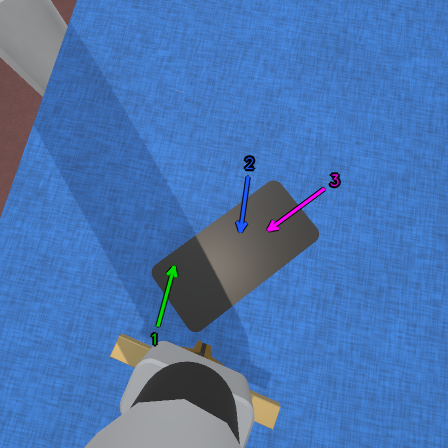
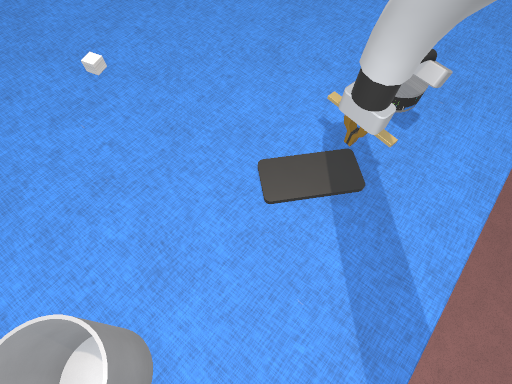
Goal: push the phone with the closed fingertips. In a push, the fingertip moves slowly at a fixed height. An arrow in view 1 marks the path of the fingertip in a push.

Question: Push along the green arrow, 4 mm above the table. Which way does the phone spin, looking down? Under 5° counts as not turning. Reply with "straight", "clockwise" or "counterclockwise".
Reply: clockwise
